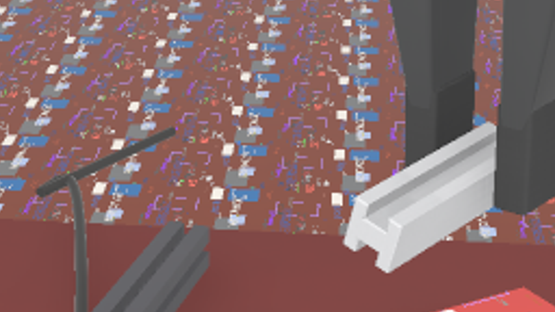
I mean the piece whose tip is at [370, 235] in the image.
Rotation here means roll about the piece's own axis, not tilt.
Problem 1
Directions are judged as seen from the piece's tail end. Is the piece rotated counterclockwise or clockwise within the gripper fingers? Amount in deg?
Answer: 18 deg counterclockwise
